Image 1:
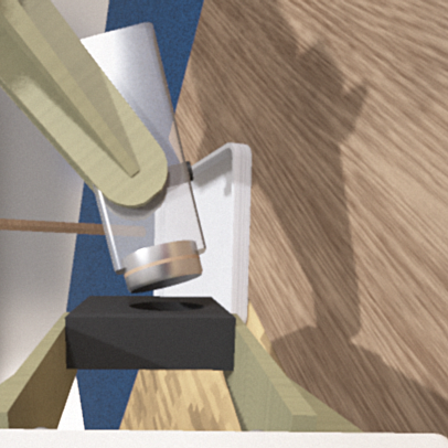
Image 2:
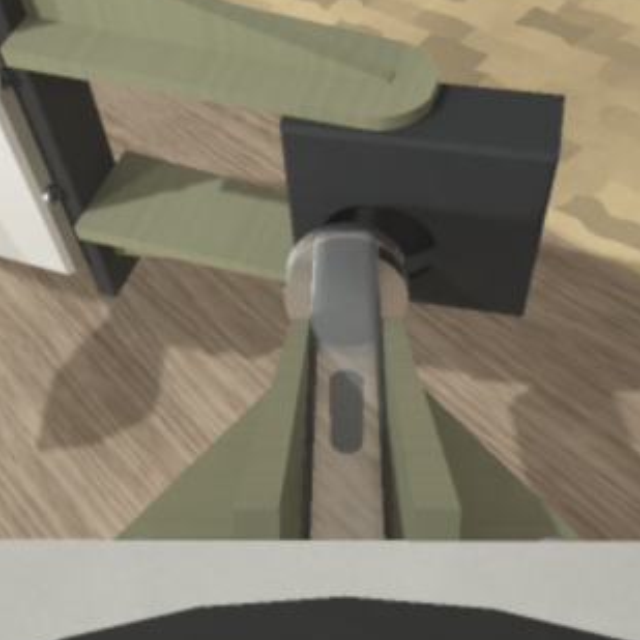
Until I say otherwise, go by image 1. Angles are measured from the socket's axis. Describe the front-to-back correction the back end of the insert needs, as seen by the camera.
Leaning toward the camera
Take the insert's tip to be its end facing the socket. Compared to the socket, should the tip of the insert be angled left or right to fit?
Left.
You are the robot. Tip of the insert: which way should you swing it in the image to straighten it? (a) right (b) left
b
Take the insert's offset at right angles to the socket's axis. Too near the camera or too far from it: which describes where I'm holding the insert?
Too near the camera.
